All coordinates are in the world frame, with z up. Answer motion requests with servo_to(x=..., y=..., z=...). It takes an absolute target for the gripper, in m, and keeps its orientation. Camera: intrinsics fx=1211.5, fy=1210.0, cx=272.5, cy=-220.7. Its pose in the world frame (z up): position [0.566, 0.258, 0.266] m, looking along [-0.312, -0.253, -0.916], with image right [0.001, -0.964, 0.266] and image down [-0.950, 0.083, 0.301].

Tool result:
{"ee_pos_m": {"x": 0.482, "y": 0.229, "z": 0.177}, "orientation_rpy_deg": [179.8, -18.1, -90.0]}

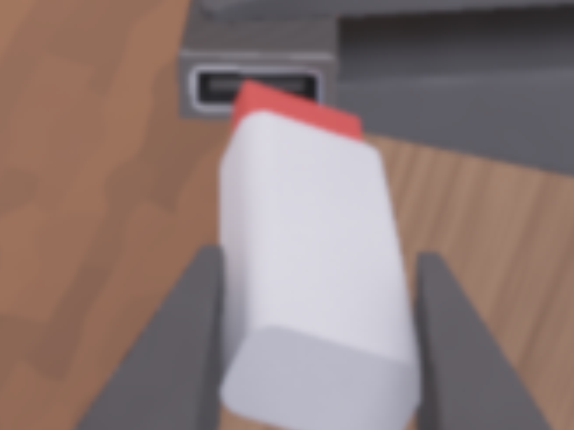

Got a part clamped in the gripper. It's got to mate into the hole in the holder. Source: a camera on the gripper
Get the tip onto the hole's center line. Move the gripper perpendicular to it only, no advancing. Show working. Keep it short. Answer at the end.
Now at {"x": 0.482, "y": 0.229, "z": 0.177}
Move by {"x": -0.002, "y": 0.005, "z": -0.002}
x: 0.482 - 0.002 = 0.480
y: 0.229 + 0.005 = 0.234
z: 0.177 - 0.002 = 0.175
So: servo_to(x=0.480, y=0.234, z=0.175)
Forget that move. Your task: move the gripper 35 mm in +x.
servo_to(x=0.517, y=0.229, z=0.177)
